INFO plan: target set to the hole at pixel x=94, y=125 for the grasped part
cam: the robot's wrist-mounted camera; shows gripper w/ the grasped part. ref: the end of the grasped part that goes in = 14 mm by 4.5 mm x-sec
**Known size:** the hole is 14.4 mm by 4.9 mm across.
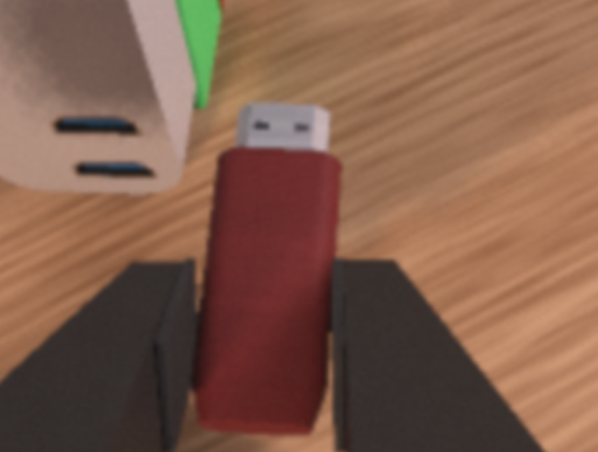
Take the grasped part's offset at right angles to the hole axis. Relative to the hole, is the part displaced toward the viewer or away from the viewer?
Toward the viewer

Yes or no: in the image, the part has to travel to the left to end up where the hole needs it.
Yes

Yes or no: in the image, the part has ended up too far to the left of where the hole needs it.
No
